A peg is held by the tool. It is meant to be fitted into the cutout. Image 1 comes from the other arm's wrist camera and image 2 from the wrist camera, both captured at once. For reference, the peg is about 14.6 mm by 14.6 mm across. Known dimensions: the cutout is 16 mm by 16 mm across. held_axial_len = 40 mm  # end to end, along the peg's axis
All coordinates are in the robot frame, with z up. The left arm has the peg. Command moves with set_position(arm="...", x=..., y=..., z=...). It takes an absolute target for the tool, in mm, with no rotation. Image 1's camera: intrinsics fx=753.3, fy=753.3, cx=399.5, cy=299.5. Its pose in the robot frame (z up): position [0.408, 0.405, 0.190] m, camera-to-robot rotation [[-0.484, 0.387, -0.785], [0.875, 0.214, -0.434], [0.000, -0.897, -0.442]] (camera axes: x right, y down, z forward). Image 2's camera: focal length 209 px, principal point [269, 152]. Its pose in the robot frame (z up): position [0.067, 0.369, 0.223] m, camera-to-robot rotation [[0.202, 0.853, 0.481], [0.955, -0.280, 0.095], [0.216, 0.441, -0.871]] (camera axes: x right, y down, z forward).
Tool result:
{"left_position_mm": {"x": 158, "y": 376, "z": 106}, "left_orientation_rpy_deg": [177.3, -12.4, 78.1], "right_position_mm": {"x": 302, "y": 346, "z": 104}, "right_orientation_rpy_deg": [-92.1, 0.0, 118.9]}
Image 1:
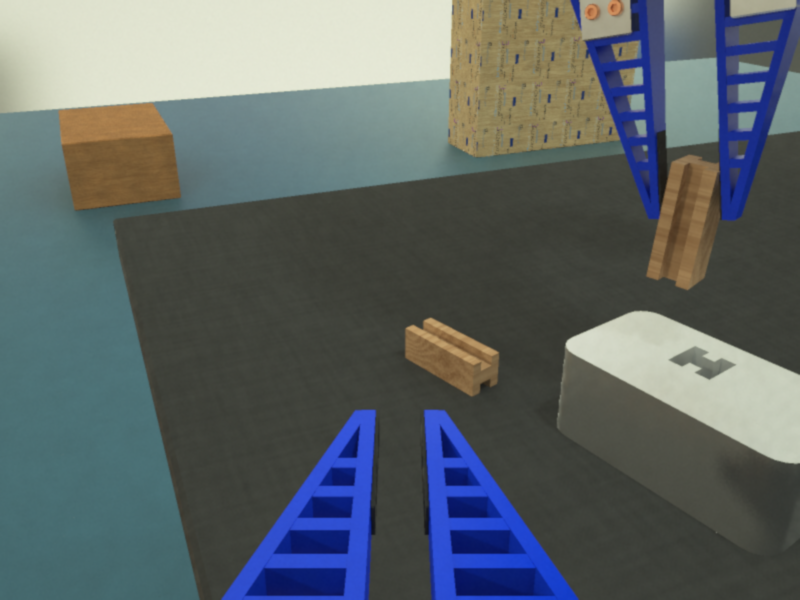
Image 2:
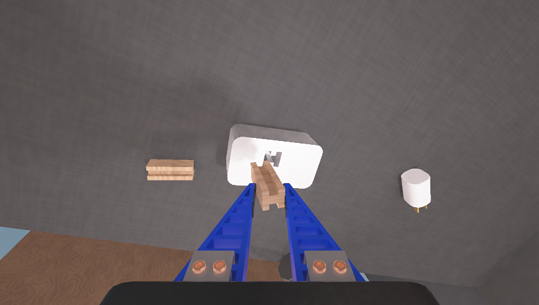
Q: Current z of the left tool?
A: 106 mm
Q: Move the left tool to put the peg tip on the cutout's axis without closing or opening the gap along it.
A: set_position(arm="left", x=167, y=390, z=106)
